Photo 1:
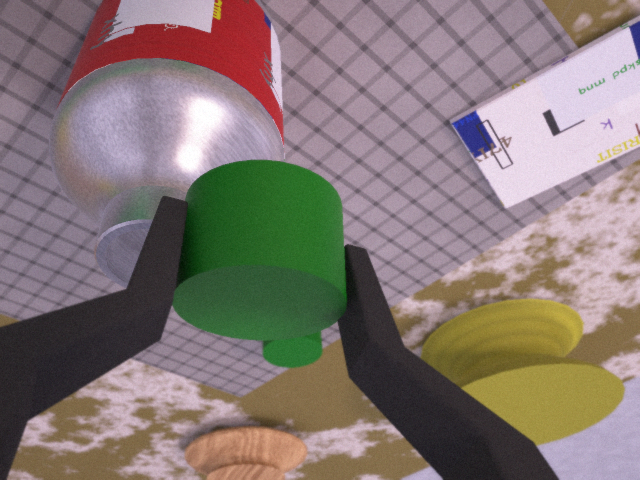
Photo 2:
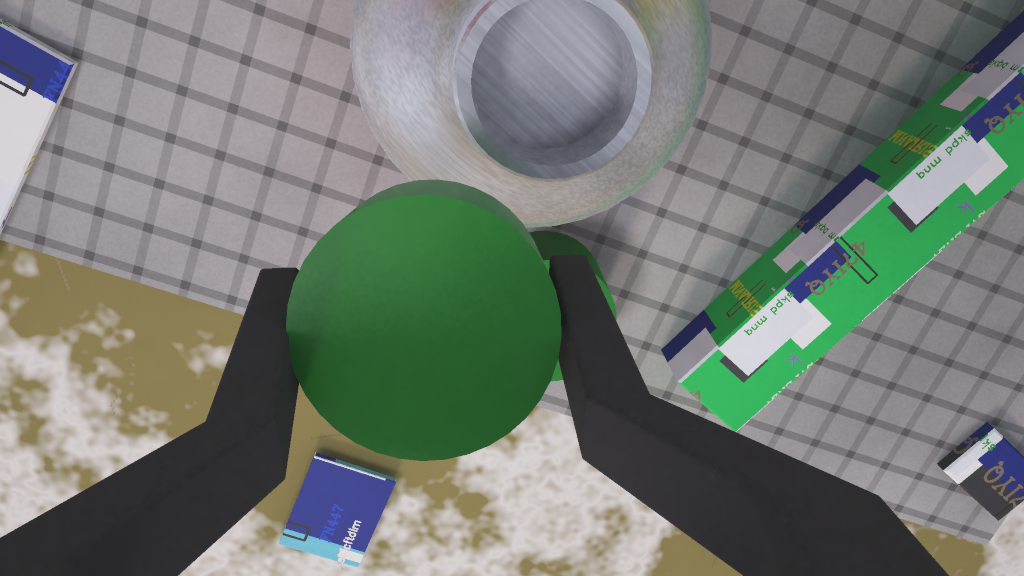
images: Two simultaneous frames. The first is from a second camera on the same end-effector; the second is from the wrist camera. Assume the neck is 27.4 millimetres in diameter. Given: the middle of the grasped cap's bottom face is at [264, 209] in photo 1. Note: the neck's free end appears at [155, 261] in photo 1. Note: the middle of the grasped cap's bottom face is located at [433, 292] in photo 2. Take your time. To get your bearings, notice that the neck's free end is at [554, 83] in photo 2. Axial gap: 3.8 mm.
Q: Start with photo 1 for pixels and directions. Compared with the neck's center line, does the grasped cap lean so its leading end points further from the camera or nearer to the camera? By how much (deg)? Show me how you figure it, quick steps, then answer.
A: Leading end at [264, 209]
20 mm back along its center line: [260, 297]
If it were straight, that would be at [264, 287]
The difference has a component of 11.7 px further from the camera
At about 3.32 px/mm, that's 11.7 / 3.32 = 3.5 mm
Its back end leans asin(3.5 / 20) = 10° that way, so its leading end points nearer to the camera
Answer: 10 degrees nearer
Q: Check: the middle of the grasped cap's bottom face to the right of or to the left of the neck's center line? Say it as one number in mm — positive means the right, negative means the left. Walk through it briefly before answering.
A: Leading end at [264, 209], neck at [155, 261]
Gap along the axis ≈ 3.8 mm
Pushed straight on, it lands at [264, 196]
Its miss has a component of 102.5 px to the right
Scale that way ≈ 4.61 px/mm
Offset = 102.5 / 4.61 = 22.2 mm
Answer: +22.2
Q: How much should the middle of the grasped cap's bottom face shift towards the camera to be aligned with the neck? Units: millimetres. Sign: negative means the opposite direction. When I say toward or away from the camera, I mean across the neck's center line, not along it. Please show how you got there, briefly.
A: Leading end at [264, 209], neck at [155, 261]
Gap along the axis ≈ 3.8 mm
Pushed straight on, it lands at [264, 196]
Its miss has a component of 74.8 px nearer to the camera
Scale that way ≈ 3.07 px/mm
Offset = 74.8 / 3.07 = 24.4 mm
Answer: -24.4
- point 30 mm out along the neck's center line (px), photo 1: [136, 378]
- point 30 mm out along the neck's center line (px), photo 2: [586, 128]
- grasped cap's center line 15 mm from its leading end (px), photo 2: [428, 317]
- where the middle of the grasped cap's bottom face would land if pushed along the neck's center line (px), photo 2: [434, 282]
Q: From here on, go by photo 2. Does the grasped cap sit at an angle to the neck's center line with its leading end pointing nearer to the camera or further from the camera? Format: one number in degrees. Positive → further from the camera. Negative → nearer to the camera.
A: +10
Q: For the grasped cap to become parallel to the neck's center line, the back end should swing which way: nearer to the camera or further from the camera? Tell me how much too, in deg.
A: 10 degrees further
